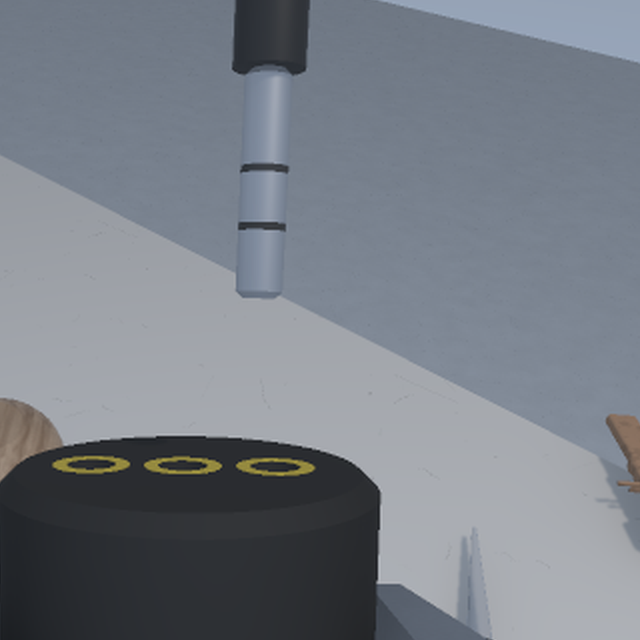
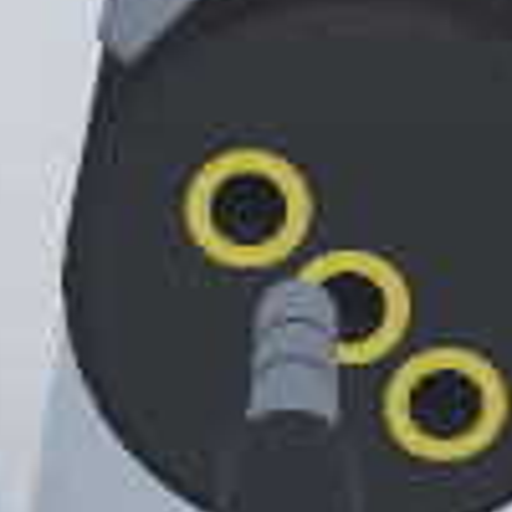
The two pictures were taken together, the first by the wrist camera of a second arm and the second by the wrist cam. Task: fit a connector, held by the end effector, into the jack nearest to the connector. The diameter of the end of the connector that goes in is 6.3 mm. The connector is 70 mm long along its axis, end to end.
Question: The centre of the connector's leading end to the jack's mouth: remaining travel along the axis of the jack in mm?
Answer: 23.9 mm
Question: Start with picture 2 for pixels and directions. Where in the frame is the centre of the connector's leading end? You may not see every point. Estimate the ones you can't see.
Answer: [297, 312]
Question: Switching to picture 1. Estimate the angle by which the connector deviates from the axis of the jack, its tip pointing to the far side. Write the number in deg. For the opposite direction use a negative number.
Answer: -2
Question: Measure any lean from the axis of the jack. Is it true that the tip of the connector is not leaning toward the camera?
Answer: No
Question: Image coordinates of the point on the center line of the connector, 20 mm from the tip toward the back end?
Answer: [265, 147]
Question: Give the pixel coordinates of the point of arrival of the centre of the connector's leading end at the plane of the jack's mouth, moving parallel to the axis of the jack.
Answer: [255, 470]
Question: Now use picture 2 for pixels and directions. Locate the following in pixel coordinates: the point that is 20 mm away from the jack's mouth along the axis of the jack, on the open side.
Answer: [249, 289]
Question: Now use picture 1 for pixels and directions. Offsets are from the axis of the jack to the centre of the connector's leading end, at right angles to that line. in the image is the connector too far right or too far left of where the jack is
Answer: too far left
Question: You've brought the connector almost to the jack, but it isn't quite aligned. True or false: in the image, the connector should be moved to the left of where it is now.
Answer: False
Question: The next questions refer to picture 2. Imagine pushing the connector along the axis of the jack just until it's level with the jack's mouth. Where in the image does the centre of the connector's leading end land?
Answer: [290, 214]
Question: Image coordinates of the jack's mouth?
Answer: [248, 209]
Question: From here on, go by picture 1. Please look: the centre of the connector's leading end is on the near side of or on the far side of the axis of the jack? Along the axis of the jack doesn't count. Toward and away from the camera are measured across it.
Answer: near side
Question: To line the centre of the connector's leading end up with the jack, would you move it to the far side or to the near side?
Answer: far side
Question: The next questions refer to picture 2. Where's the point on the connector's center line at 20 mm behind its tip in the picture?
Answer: [293, 414]
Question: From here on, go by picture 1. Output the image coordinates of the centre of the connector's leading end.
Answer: [258, 298]
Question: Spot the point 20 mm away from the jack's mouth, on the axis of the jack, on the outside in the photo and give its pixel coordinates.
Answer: [278, 325]
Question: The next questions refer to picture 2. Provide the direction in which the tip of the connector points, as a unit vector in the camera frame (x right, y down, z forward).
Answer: [0.05, -0.27, 0.96]
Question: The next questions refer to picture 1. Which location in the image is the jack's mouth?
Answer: [275, 466]
